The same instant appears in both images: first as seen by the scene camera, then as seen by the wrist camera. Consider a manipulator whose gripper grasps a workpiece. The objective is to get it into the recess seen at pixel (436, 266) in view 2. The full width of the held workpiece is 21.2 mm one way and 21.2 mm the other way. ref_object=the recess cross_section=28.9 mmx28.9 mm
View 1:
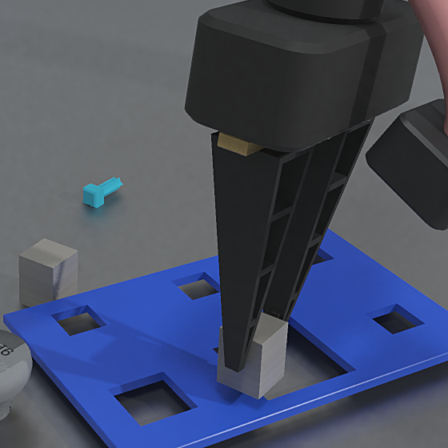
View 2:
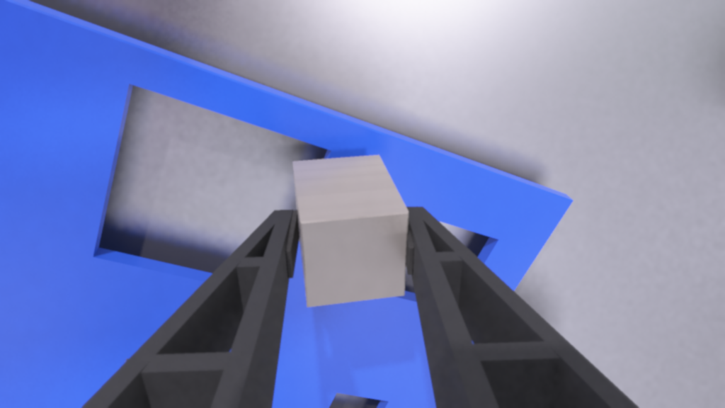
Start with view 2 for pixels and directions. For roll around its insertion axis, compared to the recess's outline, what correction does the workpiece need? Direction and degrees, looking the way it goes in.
Clockwise 23.2°
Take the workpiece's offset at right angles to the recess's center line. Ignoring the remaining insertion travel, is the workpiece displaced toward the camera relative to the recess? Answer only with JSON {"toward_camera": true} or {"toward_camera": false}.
{"toward_camera": true}
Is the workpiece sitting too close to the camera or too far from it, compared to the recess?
Too close
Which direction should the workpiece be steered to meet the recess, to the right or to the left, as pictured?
It should be steered to the right.
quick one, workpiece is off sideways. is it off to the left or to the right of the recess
to the left
